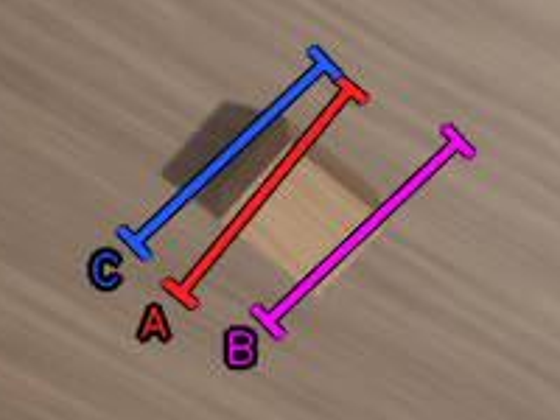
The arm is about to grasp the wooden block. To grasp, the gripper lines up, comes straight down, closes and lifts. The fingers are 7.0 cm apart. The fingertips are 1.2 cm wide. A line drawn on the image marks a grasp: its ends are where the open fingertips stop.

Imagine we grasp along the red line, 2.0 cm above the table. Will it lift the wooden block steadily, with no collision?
Yes
